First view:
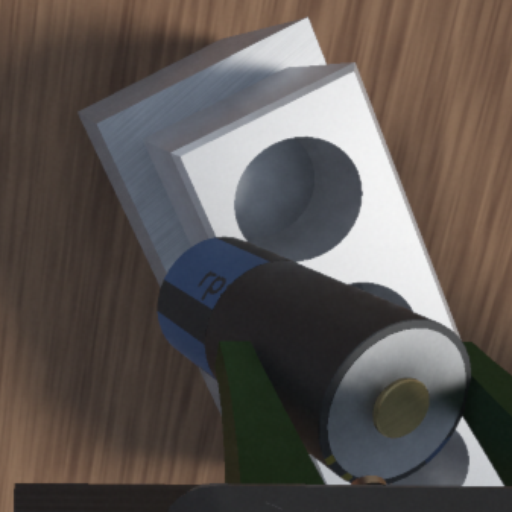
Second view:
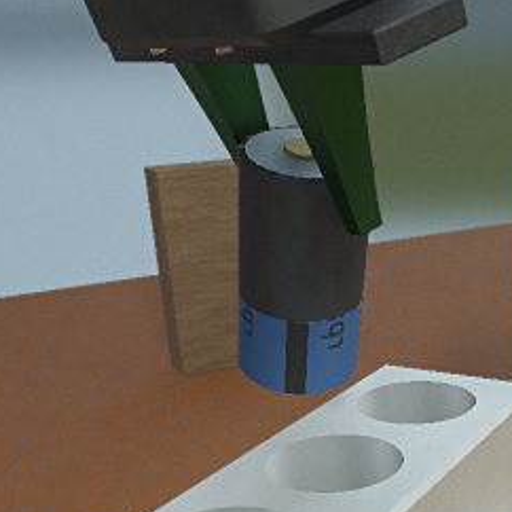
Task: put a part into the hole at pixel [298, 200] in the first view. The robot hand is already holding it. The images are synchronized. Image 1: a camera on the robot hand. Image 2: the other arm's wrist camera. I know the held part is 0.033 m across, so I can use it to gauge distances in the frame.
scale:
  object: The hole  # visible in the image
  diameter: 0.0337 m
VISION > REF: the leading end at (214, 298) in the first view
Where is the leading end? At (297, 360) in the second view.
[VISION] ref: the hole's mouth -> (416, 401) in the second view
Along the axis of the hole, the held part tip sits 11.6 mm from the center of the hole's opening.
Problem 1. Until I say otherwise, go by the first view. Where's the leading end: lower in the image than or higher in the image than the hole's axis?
lower
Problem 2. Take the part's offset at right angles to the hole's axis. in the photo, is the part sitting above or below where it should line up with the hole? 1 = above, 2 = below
2
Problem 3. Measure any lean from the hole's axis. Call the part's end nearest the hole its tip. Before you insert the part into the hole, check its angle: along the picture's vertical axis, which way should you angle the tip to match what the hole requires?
Down
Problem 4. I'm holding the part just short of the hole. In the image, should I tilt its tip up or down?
Down
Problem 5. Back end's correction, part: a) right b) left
b
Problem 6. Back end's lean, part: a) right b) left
a
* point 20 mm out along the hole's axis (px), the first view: (328, 213)
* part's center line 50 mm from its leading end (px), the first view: (354, 380)
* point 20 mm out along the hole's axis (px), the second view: (413, 332)
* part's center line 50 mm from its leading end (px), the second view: (305, 194)
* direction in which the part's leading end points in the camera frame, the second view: [-0.12, 0.78, 0.62]
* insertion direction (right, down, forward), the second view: [0.03, 0.92, 0.39]
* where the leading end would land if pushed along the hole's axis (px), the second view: (301, 398)
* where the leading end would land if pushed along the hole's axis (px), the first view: (204, 285)
